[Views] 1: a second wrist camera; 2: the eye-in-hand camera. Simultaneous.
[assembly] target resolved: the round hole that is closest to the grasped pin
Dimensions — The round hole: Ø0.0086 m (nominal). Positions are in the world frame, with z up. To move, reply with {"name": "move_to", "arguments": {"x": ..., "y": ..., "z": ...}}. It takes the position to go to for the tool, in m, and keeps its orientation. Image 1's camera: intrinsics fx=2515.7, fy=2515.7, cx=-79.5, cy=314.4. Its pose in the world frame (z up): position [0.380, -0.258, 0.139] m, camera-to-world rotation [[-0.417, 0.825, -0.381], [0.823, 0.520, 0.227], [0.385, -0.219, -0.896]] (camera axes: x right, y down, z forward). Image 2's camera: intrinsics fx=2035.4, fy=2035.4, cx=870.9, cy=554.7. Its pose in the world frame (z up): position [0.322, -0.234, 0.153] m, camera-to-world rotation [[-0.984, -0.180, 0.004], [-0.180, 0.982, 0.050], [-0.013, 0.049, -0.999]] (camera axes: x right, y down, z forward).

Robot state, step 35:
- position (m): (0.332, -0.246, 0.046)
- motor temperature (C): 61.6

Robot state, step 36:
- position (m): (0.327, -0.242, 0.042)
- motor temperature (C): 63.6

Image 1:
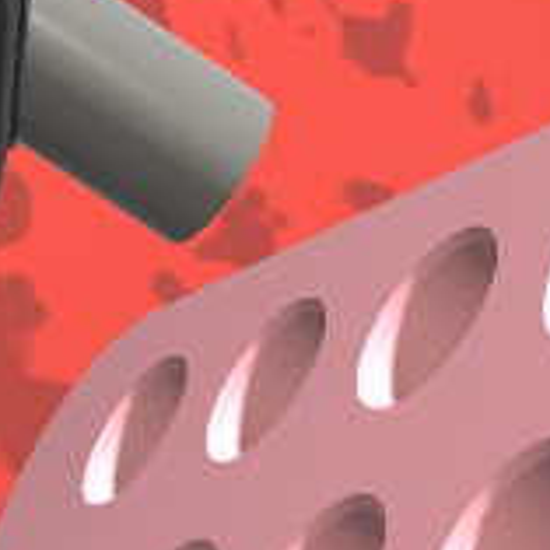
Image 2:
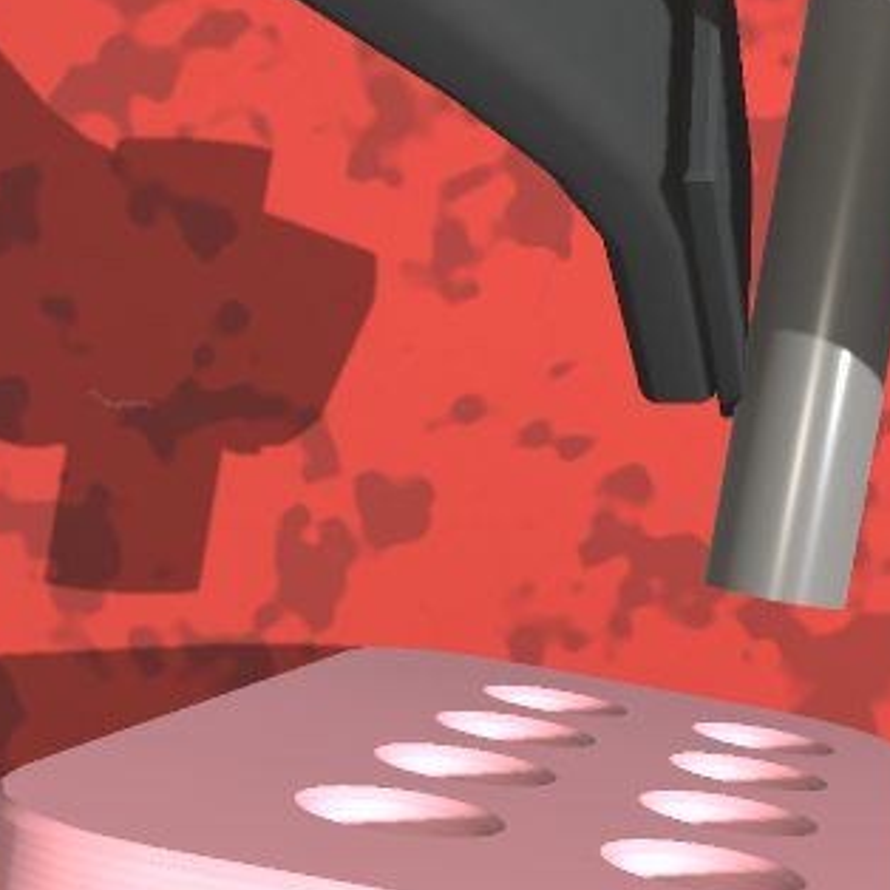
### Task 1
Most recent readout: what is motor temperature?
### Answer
63.6 C
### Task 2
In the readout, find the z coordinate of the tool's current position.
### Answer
0.042
